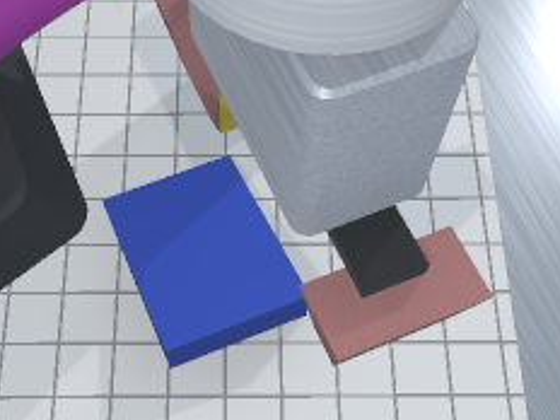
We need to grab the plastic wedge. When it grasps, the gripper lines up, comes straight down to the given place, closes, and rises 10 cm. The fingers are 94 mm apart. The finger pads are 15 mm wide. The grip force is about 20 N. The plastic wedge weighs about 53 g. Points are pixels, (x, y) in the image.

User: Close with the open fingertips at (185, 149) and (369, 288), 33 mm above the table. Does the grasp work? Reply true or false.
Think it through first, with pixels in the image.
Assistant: Way in: clear.
Between the pads: nothing. They close 15 mm short of it.
Answer: false
